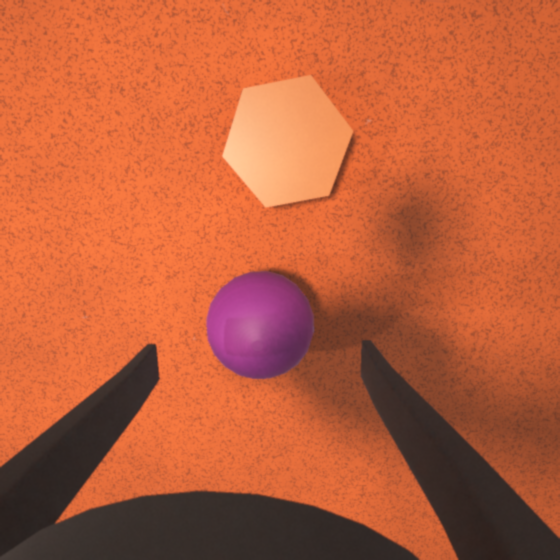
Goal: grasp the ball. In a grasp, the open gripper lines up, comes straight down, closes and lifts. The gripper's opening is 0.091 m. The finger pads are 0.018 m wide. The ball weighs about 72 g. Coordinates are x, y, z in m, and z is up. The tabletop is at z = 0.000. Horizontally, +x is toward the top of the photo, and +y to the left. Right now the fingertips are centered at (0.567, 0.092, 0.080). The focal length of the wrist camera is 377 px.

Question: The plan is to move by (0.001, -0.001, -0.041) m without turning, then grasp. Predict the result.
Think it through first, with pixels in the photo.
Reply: Open fingertips: (182, 326) and (346, 324)
Their height above the table: 0.038 m
Way in: clear.
The fingers overlap it by 0.023 m from their tips.
Width at the pads: 0.057 m
Once gripped, the pads press on it about 10° from head-on.
Weight: about 72 g
Center of mass: (260, 324), 0.002 m horizontally from the middle of where it's gripped
The pads can hold that.
Answer: It's held firmly, and lifts cleanly.

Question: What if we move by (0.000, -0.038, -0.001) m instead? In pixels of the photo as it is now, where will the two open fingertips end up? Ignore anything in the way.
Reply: (241, 361) and (443, 358)
